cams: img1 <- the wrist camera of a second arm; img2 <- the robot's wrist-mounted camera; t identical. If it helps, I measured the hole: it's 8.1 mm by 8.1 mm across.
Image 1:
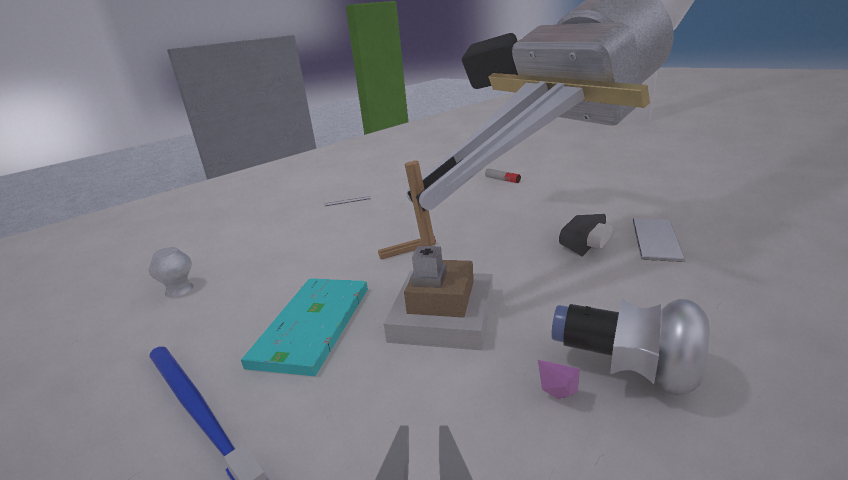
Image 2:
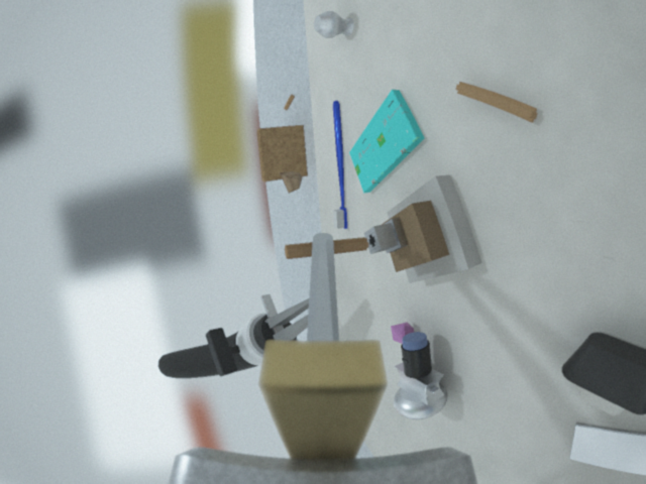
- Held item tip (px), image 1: (428, 242)
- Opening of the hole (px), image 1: (426, 251)
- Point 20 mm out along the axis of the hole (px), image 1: (423, 222)
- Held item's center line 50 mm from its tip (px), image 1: (411, 164)
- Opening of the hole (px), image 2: (372, 240)
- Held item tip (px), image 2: (366, 243)
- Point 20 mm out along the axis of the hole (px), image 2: (344, 247)
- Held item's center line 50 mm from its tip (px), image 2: (287, 251)
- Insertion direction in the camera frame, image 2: [0.92, -0.20, 0.33]
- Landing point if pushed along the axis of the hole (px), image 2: (373, 241)
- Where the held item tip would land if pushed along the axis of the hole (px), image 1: (429, 250)
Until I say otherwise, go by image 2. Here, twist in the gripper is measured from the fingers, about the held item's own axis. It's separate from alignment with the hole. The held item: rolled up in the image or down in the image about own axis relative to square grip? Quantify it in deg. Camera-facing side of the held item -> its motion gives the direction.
Can't tell exactly from this view: somewhere between 36° up and 5° up. I'd look again from closer, or from another side.
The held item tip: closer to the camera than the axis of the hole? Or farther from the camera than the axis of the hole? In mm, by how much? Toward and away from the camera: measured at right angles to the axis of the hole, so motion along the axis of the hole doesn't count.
Closer, 1.5 mm
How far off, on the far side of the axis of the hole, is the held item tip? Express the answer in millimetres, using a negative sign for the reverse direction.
-1.5
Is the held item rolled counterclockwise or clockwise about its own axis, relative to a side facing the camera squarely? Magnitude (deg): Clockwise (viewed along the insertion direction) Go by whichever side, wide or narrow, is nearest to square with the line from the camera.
Unclear from this view: somewhere between 19° clockwise and 19° counterclockwise. I'd look again from closer, or from another side.
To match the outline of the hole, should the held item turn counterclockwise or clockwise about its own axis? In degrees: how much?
Can't tell exactly from this view: probably between 3° counterclockwise and 35° counterclockwise. I'd look again from closer, or from another side.
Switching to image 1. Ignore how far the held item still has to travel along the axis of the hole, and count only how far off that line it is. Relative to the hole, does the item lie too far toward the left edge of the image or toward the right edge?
It lies too far toward the right edge.
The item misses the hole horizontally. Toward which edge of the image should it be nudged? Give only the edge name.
left
